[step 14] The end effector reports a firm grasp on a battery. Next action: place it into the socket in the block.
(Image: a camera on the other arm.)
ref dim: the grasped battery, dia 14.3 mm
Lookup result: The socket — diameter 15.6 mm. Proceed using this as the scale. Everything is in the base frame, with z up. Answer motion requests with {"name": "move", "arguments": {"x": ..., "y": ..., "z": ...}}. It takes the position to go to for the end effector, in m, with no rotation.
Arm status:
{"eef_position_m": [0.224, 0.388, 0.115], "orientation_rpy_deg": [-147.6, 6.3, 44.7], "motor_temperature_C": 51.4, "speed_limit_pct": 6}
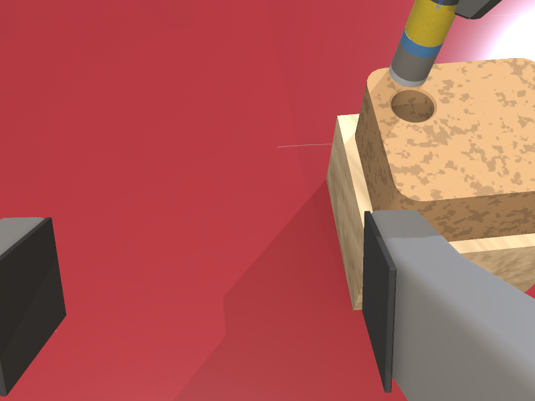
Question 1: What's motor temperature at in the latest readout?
51.4 C

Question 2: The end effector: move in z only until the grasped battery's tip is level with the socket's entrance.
{"name": "move", "arguments": {"x": 0.224, "y": 0.388, "z": 0.114}}
